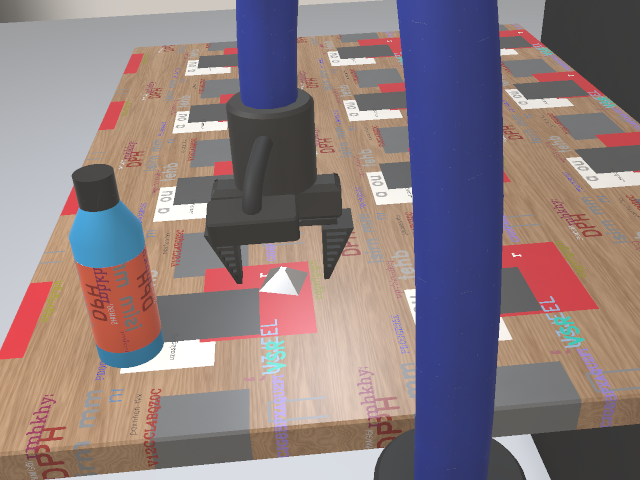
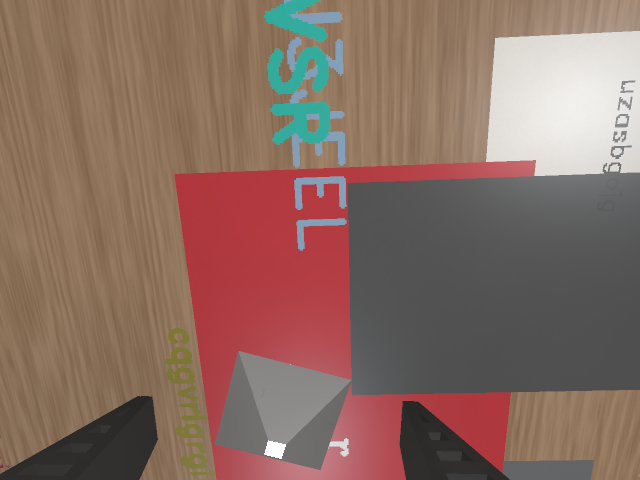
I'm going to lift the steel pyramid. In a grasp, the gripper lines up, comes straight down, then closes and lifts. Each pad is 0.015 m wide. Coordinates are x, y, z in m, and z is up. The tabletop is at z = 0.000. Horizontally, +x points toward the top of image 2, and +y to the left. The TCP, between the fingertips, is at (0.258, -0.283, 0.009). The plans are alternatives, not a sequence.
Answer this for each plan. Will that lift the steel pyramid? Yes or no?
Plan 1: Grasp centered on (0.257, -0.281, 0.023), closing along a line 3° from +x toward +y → No
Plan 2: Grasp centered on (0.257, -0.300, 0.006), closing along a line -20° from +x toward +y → No
